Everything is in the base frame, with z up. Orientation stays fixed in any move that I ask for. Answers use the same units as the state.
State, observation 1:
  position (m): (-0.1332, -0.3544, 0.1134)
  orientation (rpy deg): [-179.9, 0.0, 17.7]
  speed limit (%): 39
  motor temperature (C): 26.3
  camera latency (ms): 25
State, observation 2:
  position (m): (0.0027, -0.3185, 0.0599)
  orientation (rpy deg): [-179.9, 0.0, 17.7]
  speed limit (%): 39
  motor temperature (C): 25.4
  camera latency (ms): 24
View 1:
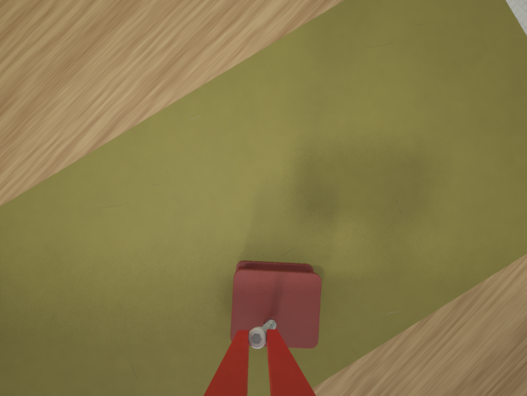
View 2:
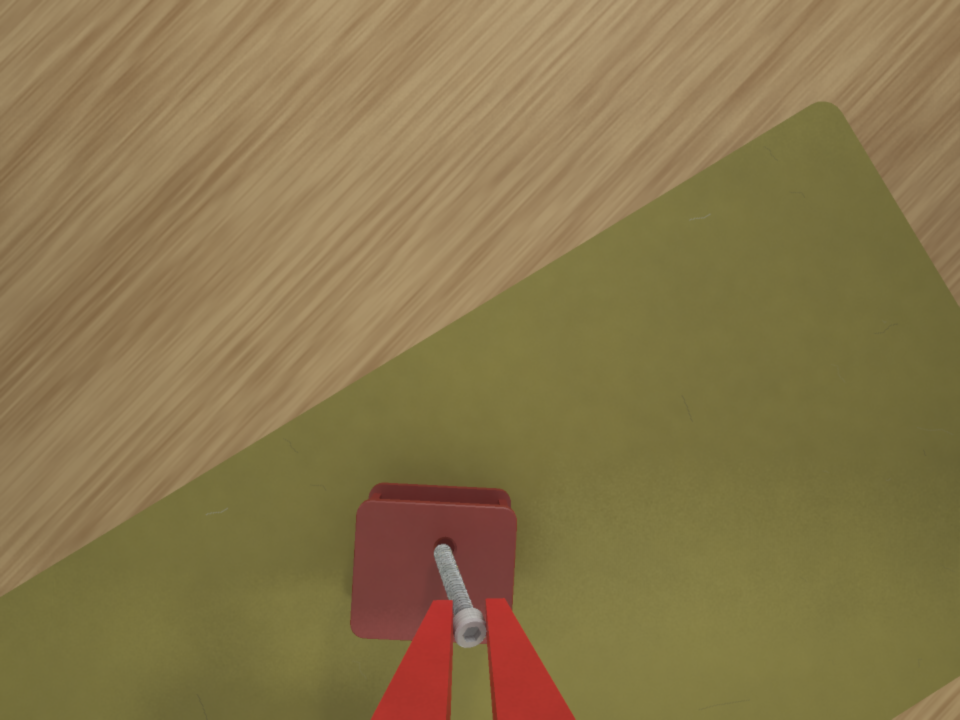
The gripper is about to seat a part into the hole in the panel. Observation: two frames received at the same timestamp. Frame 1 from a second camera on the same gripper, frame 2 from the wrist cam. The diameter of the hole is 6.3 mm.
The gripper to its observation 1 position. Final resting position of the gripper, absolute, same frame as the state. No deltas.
(-0.1332, -0.3544, 0.1134)
